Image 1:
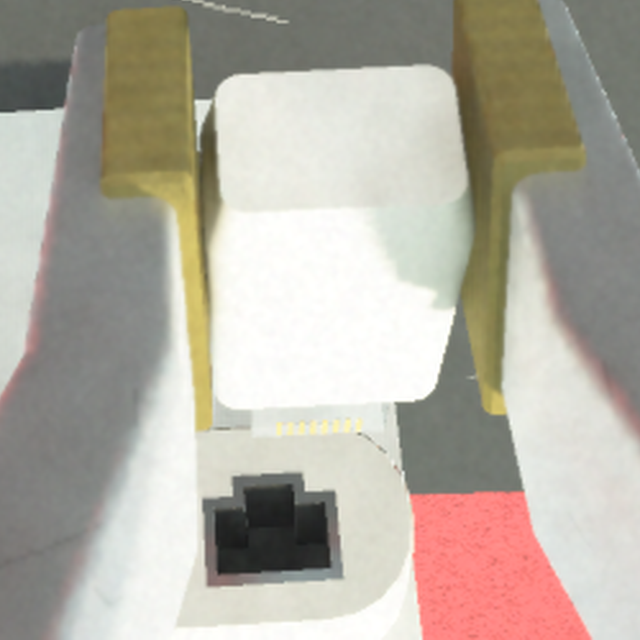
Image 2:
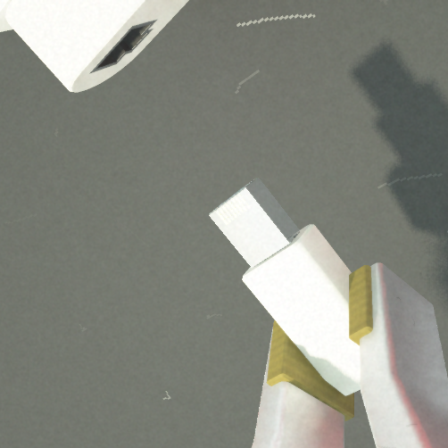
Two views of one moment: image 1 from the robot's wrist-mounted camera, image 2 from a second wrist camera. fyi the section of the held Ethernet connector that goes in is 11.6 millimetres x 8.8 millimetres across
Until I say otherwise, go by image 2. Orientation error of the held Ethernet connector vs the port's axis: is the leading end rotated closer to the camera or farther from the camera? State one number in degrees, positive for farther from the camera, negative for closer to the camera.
1
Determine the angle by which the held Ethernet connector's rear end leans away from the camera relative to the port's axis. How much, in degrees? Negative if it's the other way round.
-1
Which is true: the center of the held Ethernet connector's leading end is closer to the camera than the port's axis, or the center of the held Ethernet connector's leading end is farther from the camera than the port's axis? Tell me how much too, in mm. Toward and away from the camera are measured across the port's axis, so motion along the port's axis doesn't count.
farther, 3.8 mm
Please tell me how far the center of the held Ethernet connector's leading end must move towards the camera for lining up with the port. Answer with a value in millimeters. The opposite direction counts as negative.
3.8
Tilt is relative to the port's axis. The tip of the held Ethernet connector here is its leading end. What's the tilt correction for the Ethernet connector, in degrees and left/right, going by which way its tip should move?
2° left
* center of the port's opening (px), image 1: [271, 538]
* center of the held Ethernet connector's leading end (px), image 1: [315, 398]
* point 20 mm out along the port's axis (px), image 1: [268, 476]
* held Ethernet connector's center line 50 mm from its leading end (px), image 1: [338, 146]
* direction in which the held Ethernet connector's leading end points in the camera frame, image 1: [0.03, 0.55, 0.84]
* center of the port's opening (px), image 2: [123, 46]
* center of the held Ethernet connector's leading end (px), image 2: [233, 195]
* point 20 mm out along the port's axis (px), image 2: [193, 127]
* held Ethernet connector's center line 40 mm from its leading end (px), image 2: [344, 335]
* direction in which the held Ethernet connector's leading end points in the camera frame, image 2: [-0.59, -0.78, -0.20]
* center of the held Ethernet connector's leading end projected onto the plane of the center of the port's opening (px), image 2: [114, 59]
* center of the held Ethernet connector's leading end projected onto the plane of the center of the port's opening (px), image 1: [313, 520]
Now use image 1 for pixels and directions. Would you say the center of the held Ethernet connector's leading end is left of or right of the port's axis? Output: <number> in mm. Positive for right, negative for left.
4.5
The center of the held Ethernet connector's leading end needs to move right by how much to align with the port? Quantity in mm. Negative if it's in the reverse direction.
-4.5
